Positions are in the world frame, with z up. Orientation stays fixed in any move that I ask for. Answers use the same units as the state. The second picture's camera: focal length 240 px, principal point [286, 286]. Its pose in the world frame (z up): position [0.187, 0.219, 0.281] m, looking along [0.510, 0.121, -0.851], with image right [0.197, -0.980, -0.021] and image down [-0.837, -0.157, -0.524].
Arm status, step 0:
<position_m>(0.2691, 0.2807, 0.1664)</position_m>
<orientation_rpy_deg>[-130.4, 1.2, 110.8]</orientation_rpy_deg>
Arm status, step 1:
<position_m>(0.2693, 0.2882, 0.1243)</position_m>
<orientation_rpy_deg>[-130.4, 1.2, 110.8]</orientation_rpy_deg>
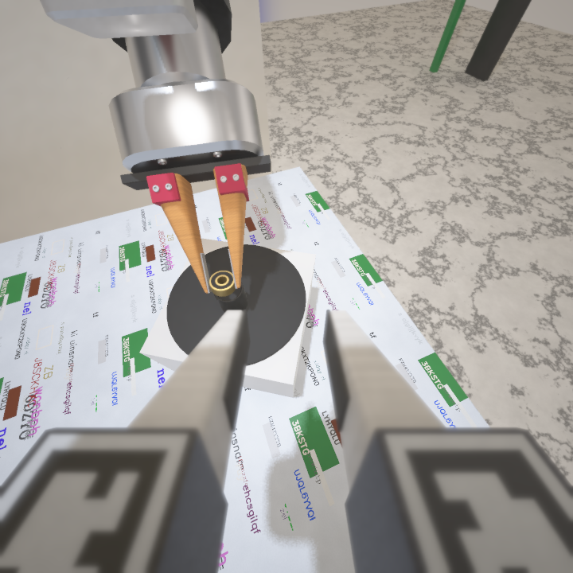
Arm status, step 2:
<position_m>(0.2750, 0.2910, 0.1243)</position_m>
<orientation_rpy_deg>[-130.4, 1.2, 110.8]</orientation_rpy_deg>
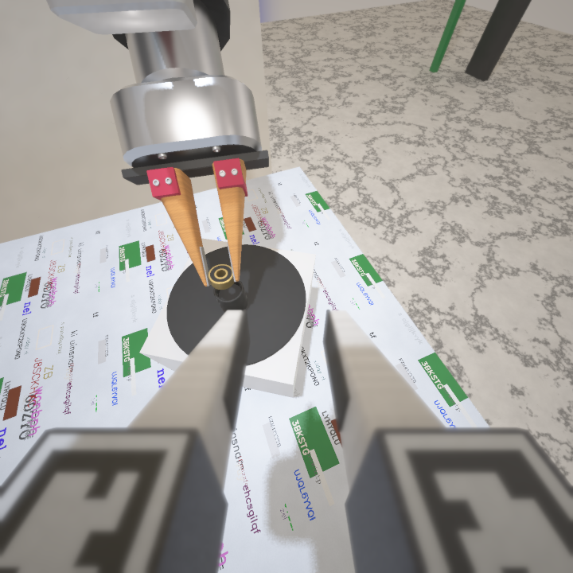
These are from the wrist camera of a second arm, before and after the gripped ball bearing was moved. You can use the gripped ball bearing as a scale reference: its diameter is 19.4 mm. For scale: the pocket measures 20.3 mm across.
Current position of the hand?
(0.2750, 0.2910, 0.1243)

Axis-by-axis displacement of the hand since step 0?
(0.0059, 0.0103, -0.0421)

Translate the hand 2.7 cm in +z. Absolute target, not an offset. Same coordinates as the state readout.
(0.2750, 0.2910, 0.1513)
